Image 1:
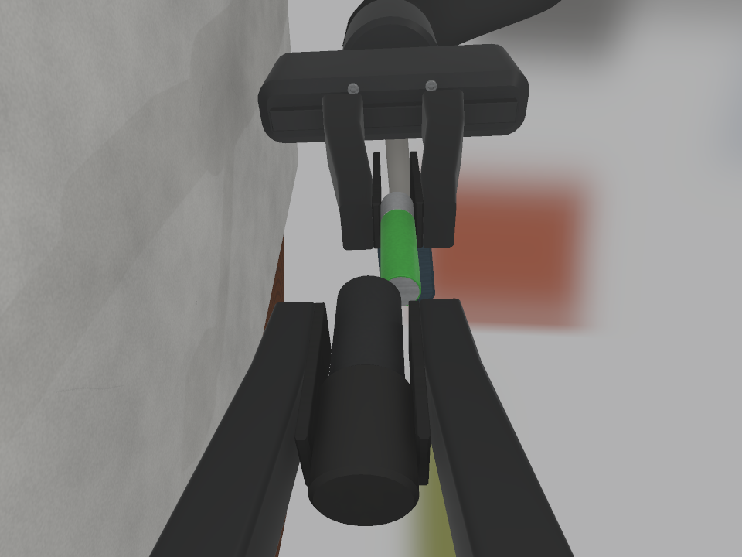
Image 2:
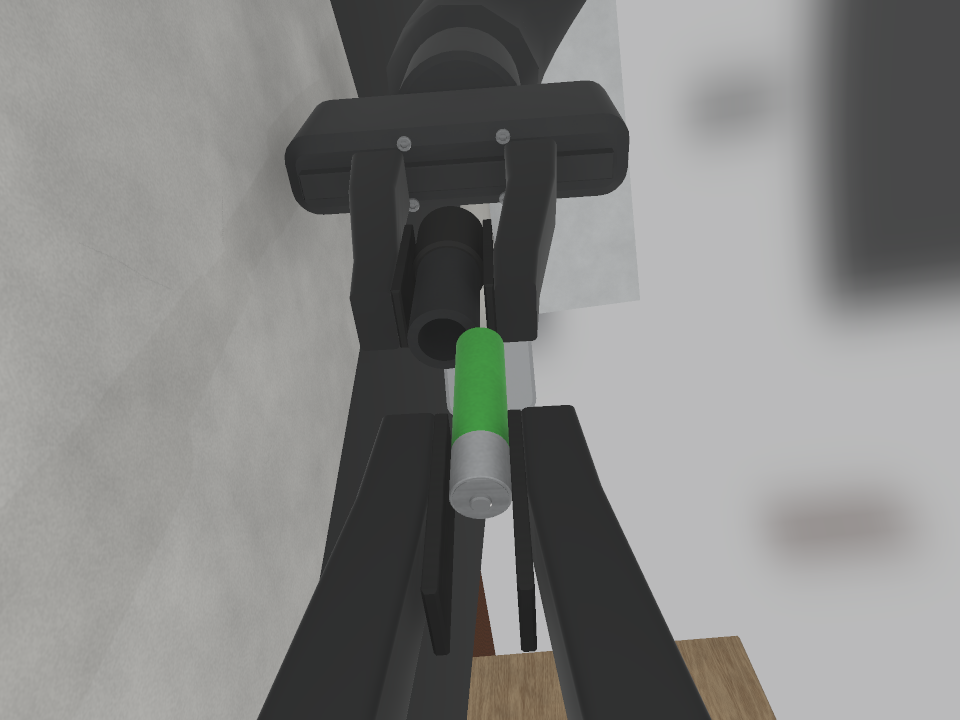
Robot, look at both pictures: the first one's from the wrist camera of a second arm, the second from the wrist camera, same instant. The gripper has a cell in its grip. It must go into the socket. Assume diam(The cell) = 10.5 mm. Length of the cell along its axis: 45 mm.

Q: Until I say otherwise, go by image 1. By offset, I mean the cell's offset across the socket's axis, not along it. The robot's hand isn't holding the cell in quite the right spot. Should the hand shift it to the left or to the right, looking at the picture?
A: It should shift it to the left.

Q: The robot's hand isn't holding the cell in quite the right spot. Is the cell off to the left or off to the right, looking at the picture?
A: It's off to the right.
